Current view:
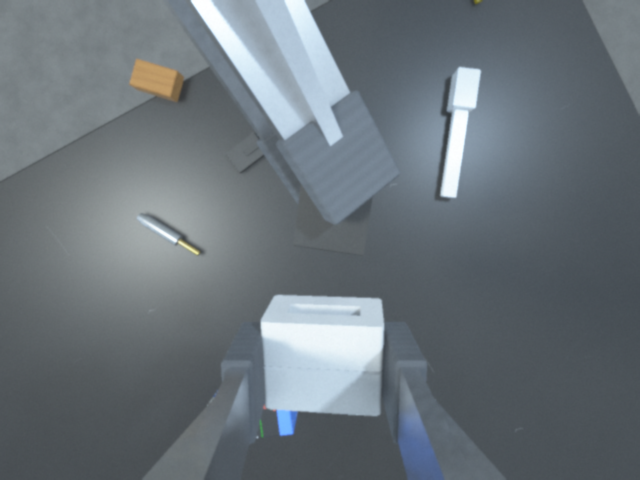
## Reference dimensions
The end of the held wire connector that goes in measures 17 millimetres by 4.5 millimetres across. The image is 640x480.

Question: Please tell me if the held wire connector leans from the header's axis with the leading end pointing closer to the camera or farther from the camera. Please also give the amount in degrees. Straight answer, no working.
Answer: 3° closer
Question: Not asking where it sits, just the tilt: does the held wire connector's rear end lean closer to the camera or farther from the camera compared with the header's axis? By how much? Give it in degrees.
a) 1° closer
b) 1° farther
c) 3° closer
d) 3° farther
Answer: d
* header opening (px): (324,309)
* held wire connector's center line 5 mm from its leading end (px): (331,229)
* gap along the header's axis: 14.5 mm
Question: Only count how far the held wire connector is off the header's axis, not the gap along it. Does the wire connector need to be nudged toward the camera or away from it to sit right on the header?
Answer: Toward it
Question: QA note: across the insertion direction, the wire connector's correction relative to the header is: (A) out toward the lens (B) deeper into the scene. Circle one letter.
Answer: A
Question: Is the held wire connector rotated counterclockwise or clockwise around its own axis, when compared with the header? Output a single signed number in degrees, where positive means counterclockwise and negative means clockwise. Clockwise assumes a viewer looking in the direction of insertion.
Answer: +1
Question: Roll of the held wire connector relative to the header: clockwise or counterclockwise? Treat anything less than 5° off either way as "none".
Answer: none
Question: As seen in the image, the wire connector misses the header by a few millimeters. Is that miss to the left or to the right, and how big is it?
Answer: To the right, 1.1 mm
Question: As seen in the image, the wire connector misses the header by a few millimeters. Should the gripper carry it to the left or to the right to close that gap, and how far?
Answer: To the left, 1.1 mm
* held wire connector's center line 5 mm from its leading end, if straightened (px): (328,229)
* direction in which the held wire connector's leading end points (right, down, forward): [-0.13, 0.97, 0.20]
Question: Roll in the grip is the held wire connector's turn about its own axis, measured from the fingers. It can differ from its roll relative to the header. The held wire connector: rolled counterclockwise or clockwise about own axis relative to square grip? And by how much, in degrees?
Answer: 27° clockwise
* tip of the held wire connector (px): (328,249)
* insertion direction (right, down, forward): [0.01, 0.97, 0.25]
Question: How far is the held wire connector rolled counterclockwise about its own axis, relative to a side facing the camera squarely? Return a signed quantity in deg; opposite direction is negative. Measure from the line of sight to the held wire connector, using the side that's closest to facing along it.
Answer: -2
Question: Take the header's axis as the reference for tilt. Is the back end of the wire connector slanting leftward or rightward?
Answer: It slants rightward.
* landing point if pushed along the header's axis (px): (328,303)
